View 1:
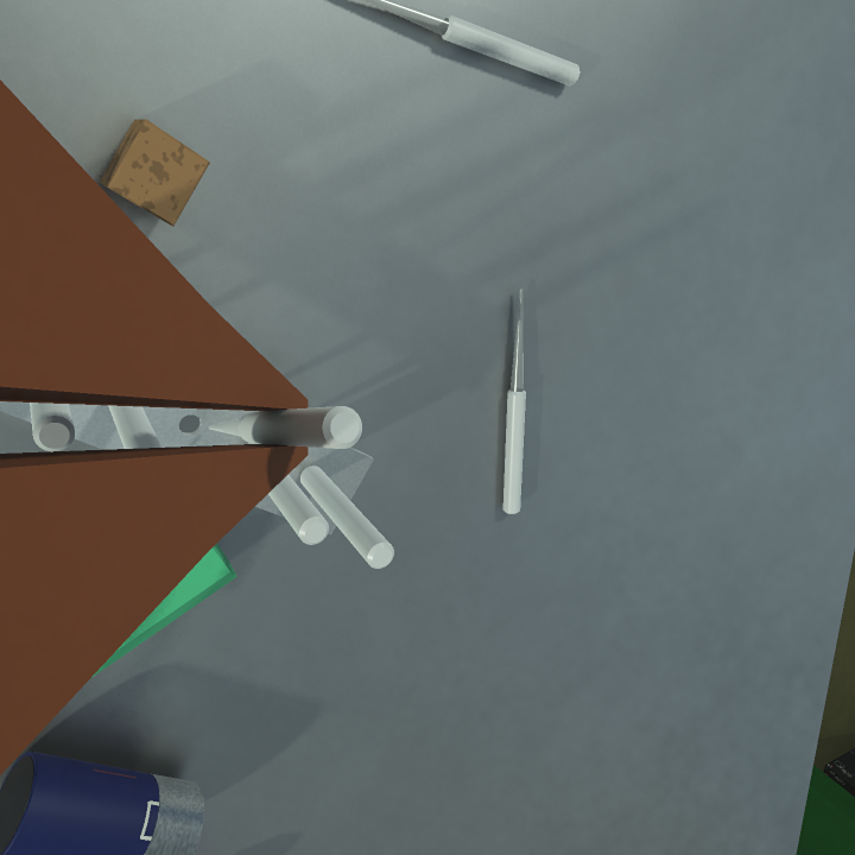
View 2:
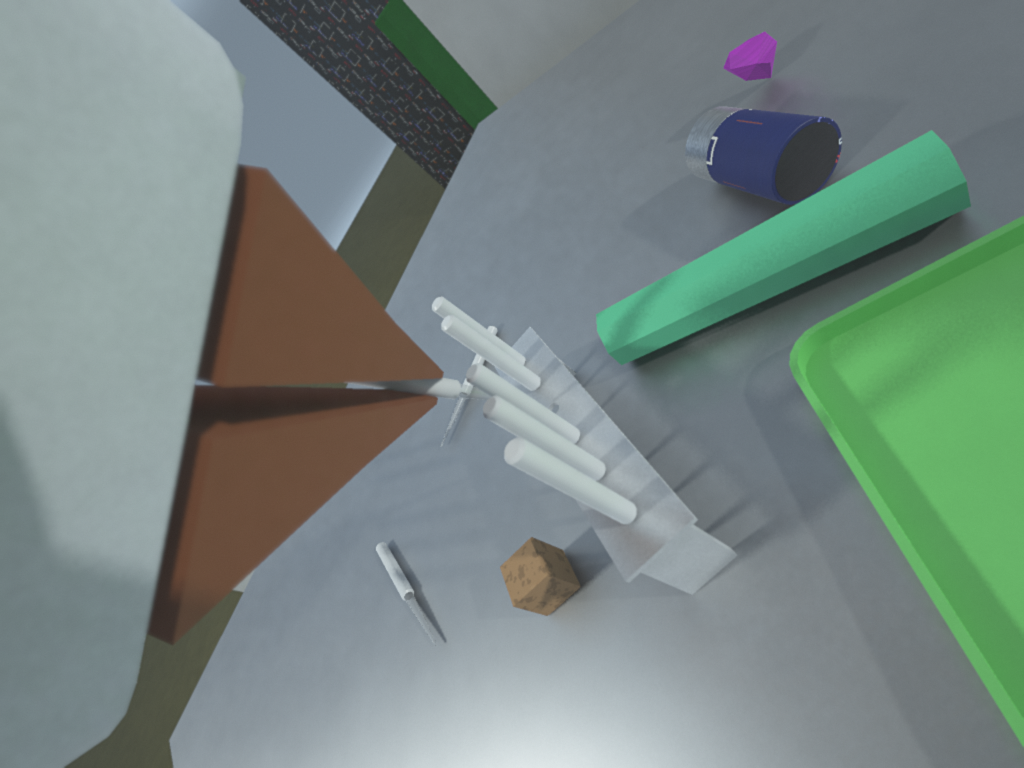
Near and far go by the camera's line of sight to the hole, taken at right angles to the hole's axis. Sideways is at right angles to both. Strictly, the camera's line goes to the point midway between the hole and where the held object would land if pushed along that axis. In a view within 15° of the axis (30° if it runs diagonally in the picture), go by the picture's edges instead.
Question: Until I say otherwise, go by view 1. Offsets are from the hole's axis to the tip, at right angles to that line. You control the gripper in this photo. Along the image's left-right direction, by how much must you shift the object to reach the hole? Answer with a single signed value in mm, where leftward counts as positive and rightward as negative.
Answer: +4.5 mm
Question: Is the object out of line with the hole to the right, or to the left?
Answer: right
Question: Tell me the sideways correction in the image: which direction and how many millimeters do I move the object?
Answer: Left, 4.5 mm
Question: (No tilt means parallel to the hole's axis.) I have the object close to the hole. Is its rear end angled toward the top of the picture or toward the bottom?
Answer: Top
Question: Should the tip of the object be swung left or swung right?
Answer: It should be swung right.
